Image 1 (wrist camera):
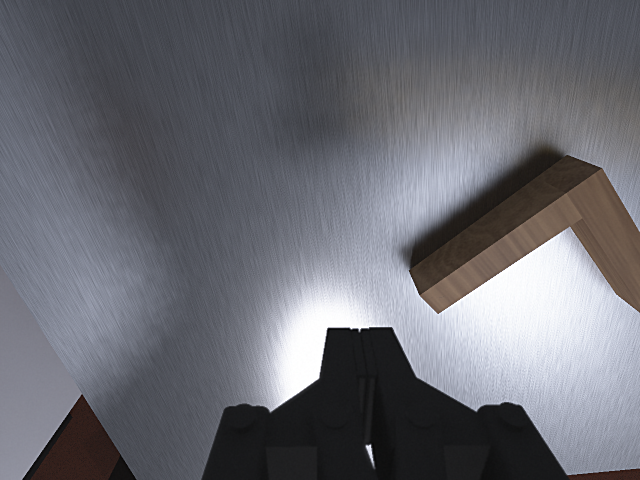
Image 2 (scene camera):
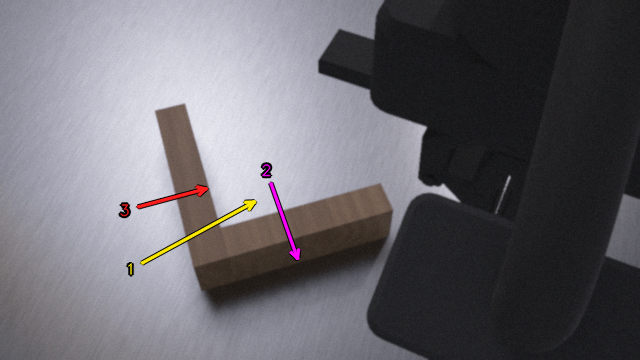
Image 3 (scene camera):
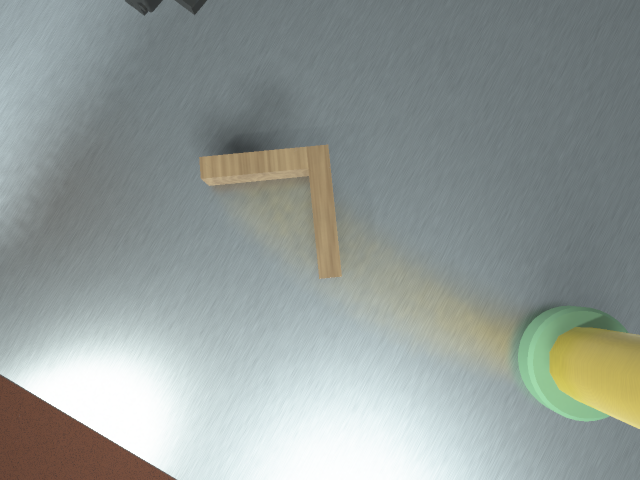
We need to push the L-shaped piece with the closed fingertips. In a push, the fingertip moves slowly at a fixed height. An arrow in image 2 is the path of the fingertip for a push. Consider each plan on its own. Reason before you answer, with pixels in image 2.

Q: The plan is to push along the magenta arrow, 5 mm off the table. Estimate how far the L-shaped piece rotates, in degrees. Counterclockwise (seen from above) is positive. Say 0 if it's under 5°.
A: Center of mass: (243, 209)
Path: (271, 183) to (297, 258)
Looking along the push, its line passes 20 mm left of the center of mass.
Pushing on the left turns it clockwise.
Answer: -27

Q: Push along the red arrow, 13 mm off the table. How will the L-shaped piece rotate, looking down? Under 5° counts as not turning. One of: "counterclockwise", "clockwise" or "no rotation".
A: Center of mass: (243, 209)
Path: (138, 206) to (205, 188)
Looking along the push, its line passes 20 mm left of the center of mass.
Pushing on the left turns it clockwise.
Answer: clockwise
